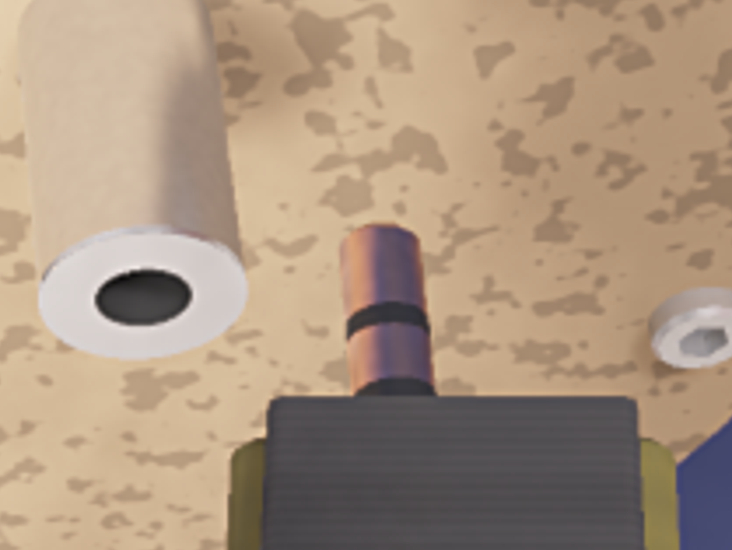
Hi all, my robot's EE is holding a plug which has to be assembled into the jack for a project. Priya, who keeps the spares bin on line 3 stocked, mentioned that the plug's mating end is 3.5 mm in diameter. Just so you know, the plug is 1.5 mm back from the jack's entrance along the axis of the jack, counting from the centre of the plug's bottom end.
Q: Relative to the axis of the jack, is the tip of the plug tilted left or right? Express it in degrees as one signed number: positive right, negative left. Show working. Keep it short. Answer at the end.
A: Tip at (378, 237)
10 mm back along its center line: (399, 447)
If it were straight, that would be at (410, 435)
The difference has a component of 11.9 px left
At about 24.67 px/mm, that's 11.9 / 24.67 = 0.5 mm
Its rear end leans asin(0.5 / 10) = 3° that way, so its tip points right
Final answer: 3

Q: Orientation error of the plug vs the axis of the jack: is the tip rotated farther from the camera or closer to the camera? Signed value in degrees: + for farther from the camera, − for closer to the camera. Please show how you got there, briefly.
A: Tip at (378, 237)
10 mm back along its center line: (399, 447)
If it were straight, that would be at (410, 435)
The difference has a component of 11.5 px farther from the camera
At about 13.37 px/mm, that's 11.5 / 13.37 = 0.9 mm
Its rear end leans asin(0.9 / 10) = 5° that way, so its tip points closer to the camera
Final answer: -5

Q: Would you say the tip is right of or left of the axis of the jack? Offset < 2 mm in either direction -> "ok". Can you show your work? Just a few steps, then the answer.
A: Tip at (378, 237), jack at (143, 297)
Gap along the axis ≈ 1.5 mm
Pushed straight in, it lands at (373, 208)
Its miss has a component of 240.0 px right
Scale that way ≈ 23.3 px/mm
Offset = 240.0 / 23.3 = 10.3 mm
Final answer: Right

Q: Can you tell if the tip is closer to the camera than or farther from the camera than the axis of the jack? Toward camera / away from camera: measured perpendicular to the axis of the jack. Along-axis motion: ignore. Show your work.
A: Tip at (378, 237), jack at (143, 297)
Gap along the axis ≈ 1.5 mm
Pushed straight in, it lands at (373, 208)
Its miss has a component of 59.5 px closer to the camera
Scale that way ≈ 14.13 px/mm
Offset = 59.5 / 14.13 = 4.2 mm
Final answer: Closer
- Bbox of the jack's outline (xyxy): [94, 267, 192, 326]
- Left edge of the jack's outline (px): (94, 303)
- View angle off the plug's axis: 58°
